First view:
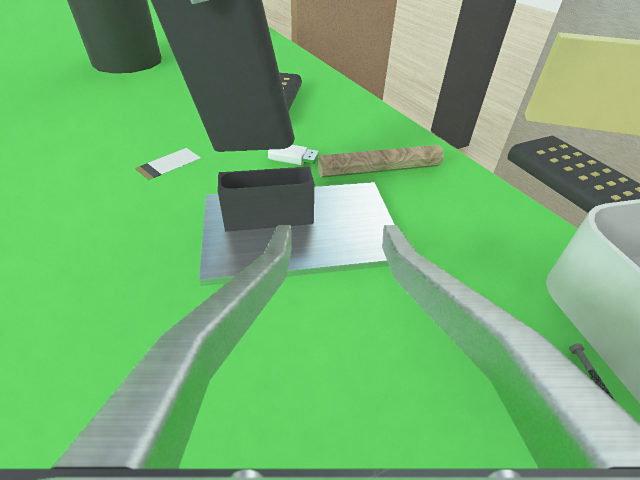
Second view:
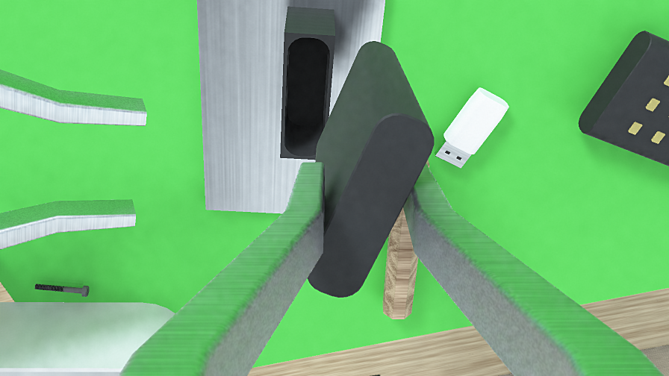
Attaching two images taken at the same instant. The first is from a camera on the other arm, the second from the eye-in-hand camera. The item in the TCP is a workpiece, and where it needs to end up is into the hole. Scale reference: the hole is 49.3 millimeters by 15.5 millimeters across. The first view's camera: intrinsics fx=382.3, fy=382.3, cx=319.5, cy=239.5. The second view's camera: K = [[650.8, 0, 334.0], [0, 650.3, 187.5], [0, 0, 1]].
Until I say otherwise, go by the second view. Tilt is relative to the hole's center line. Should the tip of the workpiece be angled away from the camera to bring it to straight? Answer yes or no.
no
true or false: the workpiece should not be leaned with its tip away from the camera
true
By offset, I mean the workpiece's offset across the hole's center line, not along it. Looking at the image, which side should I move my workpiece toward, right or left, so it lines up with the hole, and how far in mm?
Left, 18.1 mm
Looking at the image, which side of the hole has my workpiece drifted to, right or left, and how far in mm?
Right, 18.1 mm
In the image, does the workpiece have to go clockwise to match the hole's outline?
No.
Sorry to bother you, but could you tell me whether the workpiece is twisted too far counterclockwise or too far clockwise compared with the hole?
Clockwise
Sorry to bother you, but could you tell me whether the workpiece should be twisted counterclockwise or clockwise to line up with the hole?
Counterclockwise
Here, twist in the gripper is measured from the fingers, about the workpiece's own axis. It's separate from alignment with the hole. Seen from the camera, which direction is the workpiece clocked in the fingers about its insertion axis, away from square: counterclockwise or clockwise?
clockwise
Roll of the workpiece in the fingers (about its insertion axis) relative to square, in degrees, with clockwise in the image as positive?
23°
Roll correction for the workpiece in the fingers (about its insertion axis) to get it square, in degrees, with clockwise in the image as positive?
-23°
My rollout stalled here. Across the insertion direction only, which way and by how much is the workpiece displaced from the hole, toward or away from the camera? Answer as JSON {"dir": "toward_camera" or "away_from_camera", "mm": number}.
{"dir": "toward_camera", "mm": 3.2}
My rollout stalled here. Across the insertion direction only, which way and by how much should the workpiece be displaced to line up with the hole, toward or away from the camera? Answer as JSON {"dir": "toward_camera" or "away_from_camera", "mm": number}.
{"dir": "away_from_camera", "mm": 3.2}
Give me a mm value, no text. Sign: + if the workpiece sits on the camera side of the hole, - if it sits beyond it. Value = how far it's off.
3.2
